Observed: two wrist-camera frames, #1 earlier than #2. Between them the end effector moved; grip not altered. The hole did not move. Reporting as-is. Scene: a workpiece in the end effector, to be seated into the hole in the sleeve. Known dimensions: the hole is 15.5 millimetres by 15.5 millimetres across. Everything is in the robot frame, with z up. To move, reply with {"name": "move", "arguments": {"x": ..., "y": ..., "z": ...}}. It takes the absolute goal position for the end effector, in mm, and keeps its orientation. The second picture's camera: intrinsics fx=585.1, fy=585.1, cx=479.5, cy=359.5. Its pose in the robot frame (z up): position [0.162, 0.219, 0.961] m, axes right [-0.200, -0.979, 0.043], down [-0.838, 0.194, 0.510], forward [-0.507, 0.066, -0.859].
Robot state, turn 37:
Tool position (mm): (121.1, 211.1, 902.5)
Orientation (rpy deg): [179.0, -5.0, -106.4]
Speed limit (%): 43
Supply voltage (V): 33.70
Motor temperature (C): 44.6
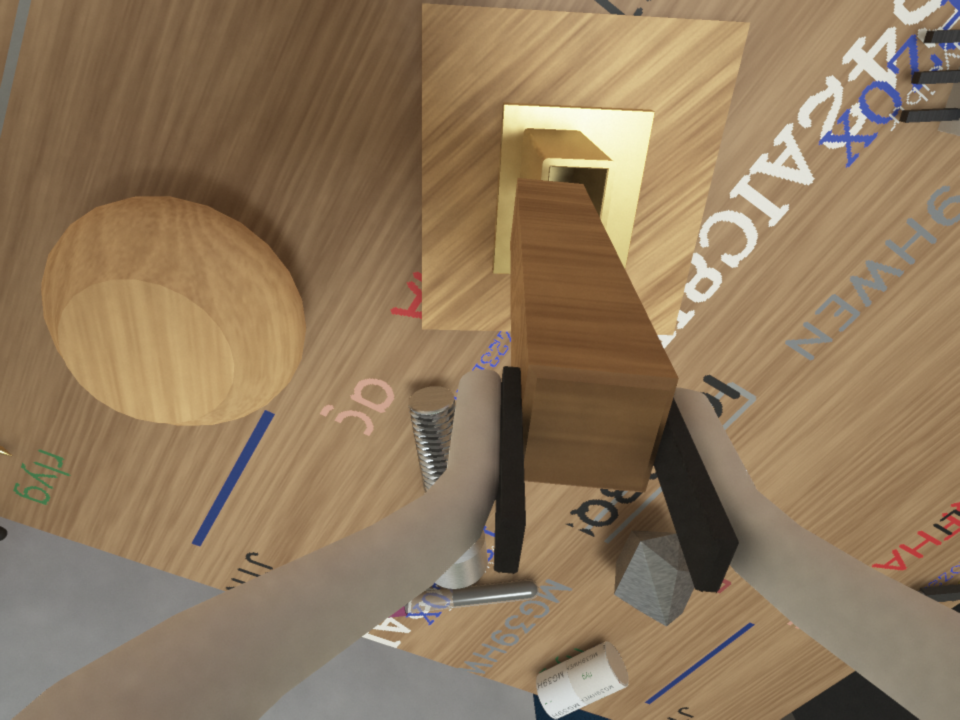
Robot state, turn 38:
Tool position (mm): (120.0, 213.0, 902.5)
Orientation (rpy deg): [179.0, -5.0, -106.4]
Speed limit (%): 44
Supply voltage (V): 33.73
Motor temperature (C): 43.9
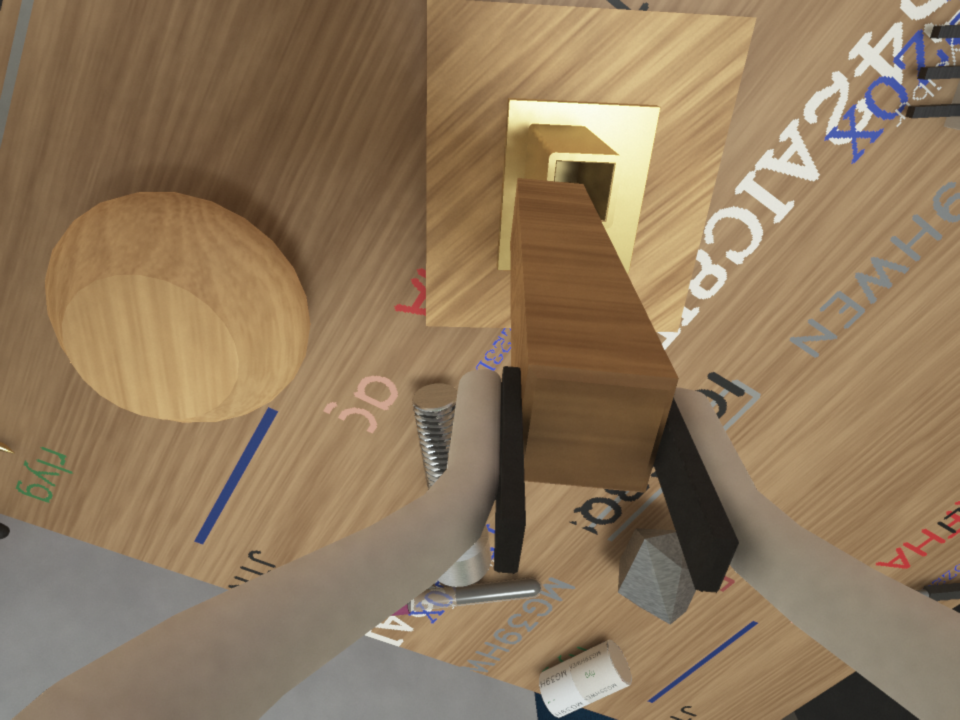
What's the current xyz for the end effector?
(120.0, 213.0, 902.5)

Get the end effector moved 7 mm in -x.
{"name": "move", "arguments": {"x": 113.0, "y": 213.0, "z": 902.5}}

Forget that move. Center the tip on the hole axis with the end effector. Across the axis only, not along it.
{"name": "move", "arguments": {"x": 116.2, "y": 200.2, "z": 902.5}}

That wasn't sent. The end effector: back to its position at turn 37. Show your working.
Now at (120.0, 213.0, 902.5)
Move by (1.1, -1.9, 0.0)
x: 120.0 + 1.1 = 121.1
y: 213.0 - 1.9 = 211.1
z: 902.5 + 0.0 = 902.5
Final answer: {"name": "move", "arguments": {"x": 121.1, "y": 211.1, "z": 902.5}}
